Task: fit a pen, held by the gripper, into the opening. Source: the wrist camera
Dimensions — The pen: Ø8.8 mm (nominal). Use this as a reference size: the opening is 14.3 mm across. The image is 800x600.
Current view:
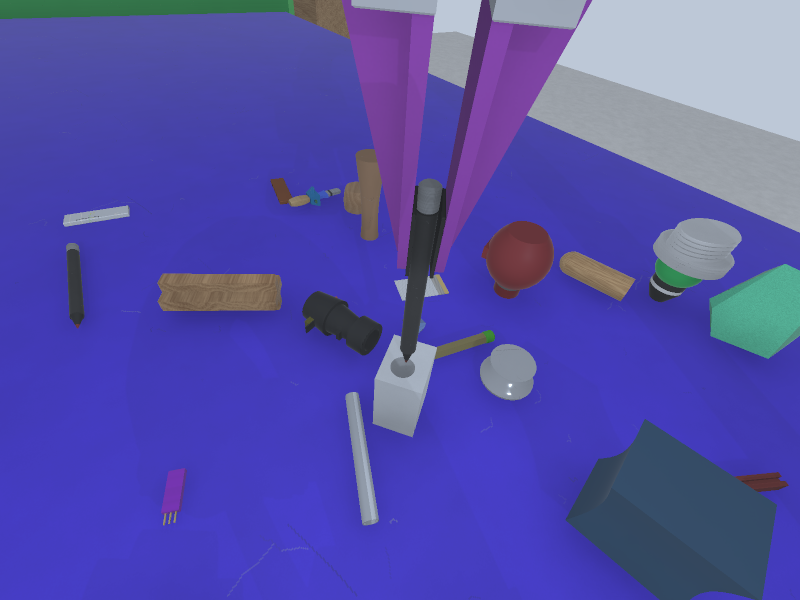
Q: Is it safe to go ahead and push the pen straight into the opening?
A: No. Shift the pen 3 mm to the near side. Then slide it straight in.

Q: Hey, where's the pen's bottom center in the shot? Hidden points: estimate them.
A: (406,362)

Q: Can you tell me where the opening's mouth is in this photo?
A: (402,367)

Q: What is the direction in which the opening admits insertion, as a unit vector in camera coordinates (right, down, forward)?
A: [-0.08, 0.69, 0.72]

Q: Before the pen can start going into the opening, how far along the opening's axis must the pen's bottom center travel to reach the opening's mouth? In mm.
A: 1 mm

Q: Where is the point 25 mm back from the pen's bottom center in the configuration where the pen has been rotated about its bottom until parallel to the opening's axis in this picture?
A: (410,334)

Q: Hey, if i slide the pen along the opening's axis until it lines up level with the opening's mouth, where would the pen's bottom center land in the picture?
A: (405,363)

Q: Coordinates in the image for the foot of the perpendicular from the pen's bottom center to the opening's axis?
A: (402,365)
